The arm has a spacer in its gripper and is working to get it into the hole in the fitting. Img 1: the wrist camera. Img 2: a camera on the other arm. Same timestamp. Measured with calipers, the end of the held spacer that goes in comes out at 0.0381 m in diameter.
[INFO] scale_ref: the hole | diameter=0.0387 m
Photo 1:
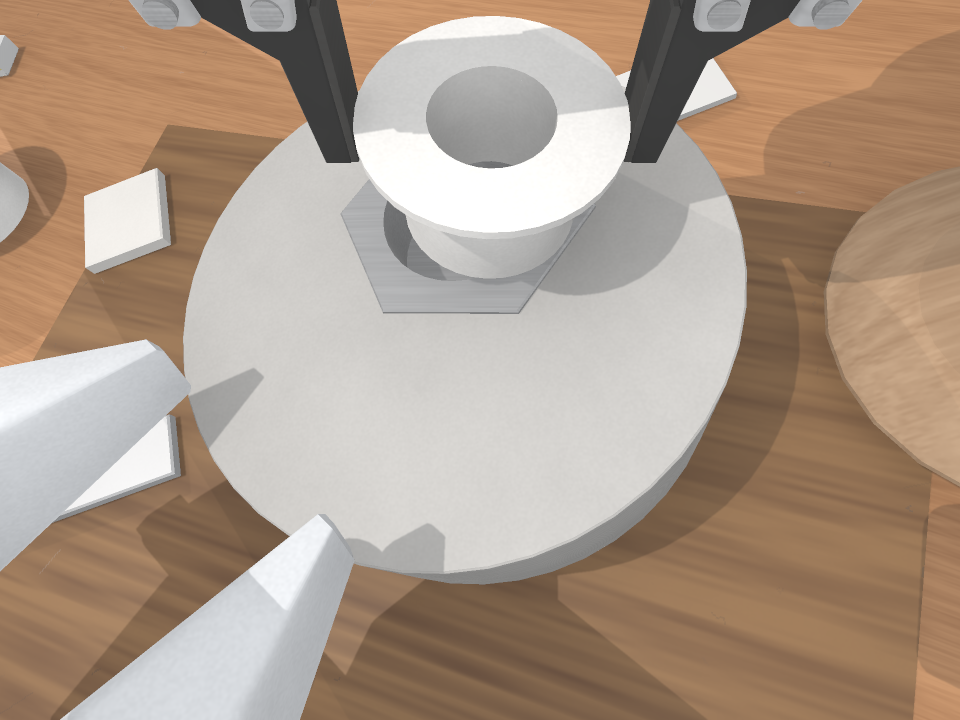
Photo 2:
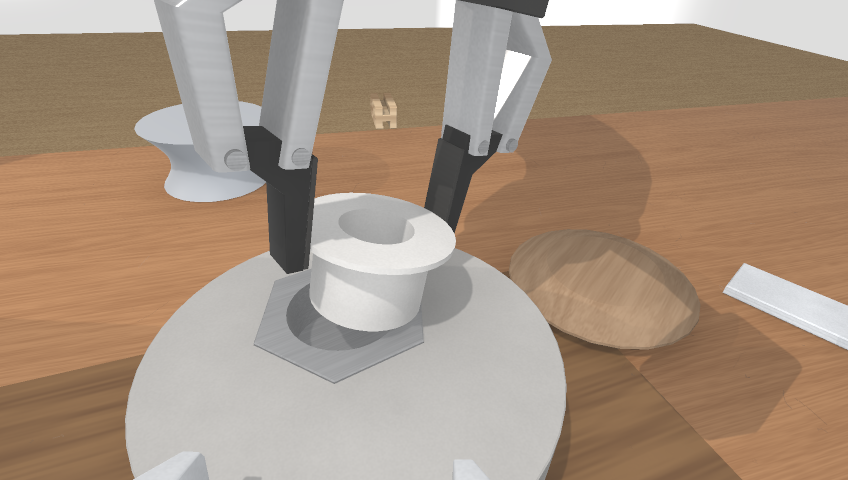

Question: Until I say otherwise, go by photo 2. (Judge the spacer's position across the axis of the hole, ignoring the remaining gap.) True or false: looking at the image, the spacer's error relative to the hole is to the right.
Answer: True

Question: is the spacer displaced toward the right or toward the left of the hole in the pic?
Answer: toward the right

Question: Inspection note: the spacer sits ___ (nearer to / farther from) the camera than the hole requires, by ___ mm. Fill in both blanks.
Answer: Farther from, 1.1 mm

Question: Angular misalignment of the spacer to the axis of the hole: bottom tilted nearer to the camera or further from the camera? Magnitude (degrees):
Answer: Nearer, 5°

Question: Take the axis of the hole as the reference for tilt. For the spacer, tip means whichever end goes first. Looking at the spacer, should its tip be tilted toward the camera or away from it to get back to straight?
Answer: away

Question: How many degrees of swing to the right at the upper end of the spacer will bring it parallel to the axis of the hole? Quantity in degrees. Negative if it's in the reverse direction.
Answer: -10

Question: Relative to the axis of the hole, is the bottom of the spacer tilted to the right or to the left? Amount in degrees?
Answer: Left, 10°
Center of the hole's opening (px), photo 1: [461, 208]
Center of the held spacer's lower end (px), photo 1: [489, 204]
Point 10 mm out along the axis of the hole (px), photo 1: [451, 181]
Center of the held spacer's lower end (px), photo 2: [365, 295]
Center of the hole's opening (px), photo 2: [344, 308]
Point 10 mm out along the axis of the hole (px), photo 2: [342, 285]
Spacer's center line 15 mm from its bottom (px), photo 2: [371, 258]
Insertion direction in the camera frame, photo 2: [-0.03, 0.82, 0.56]
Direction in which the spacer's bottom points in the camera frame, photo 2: [-0.19, 0.87, 0.45]
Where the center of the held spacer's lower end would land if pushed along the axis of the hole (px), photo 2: [366, 303]
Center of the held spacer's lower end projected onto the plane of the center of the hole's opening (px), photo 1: [492, 214]
